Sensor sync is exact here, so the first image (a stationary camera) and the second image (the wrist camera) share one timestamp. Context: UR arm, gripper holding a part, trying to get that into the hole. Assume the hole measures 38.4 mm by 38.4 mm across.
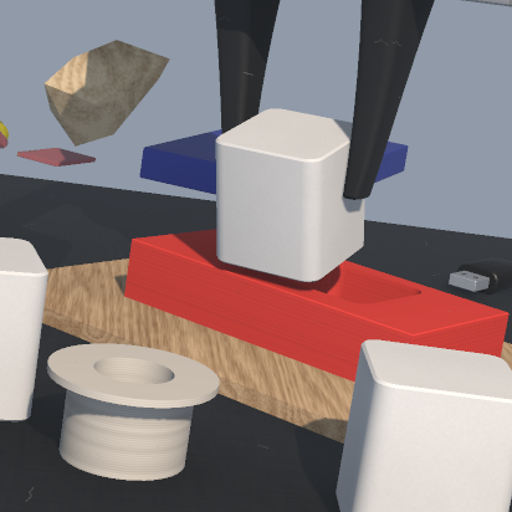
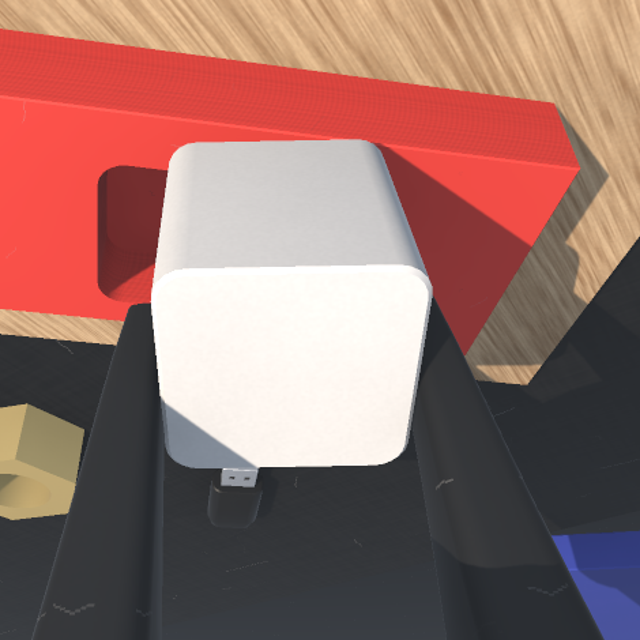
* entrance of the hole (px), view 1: (347, 282)
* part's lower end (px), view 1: (291, 251)
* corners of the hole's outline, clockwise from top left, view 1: (265, 273), (334, 262), (428, 292), (361, 305)
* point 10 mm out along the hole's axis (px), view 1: (352, 253)
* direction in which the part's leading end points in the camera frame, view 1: [-0.01, 0.91, 0.42]
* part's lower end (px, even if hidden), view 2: (275, 234)
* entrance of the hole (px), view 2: (192, 247)
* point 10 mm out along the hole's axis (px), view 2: (190, 284)
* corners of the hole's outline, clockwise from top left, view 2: (97, 162), (305, 186), (270, 317), (97, 299)
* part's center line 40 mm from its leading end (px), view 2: (288, 376)
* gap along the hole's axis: 8 mm
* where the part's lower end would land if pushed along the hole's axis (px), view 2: (274, 205)
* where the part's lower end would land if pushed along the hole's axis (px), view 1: (287, 275)

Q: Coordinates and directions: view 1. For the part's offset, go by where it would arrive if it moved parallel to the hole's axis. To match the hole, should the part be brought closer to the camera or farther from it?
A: Farther

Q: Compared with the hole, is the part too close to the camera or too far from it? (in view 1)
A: Too close

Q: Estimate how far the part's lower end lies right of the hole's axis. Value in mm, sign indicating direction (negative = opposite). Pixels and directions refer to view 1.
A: -20

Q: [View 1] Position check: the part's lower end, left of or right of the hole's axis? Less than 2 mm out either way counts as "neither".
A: left

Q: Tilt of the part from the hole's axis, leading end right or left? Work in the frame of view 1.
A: right

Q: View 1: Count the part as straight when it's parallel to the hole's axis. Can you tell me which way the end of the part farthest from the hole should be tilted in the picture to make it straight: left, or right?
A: Right

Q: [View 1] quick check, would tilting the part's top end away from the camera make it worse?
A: no

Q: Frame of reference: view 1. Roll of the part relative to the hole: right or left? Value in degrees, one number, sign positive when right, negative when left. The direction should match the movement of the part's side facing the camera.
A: 9

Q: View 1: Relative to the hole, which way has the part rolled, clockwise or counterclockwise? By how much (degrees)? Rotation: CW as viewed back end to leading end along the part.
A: counterclockwise, 9°

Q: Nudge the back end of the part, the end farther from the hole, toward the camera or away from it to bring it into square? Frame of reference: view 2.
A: Away from it

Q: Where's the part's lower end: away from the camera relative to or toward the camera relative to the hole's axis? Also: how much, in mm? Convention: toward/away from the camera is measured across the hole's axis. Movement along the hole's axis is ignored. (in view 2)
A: toward, 12 mm

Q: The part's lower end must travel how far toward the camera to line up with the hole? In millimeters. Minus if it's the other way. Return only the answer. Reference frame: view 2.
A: -12
